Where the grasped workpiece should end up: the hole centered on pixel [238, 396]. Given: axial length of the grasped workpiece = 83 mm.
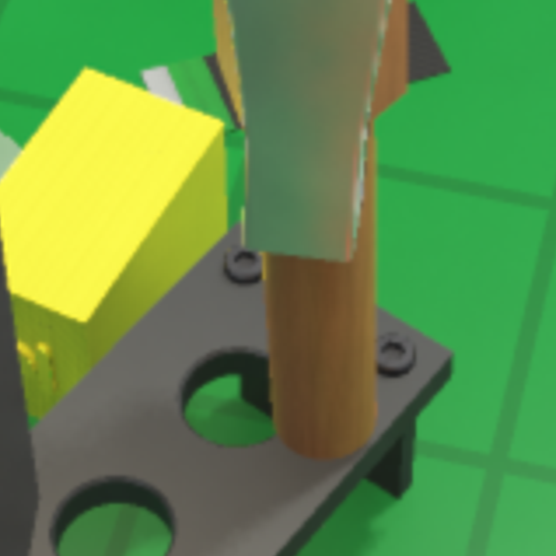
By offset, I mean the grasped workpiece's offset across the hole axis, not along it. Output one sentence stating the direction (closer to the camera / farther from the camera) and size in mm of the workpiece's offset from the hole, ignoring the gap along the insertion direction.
The workpiece is 4.2 mm closer to the camera.

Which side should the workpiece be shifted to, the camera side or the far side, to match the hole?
The far side, 4.2 mm.

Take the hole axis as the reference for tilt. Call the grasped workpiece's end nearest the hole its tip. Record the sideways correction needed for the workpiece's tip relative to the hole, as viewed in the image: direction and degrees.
Left, 2°

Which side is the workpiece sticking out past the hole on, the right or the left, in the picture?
right
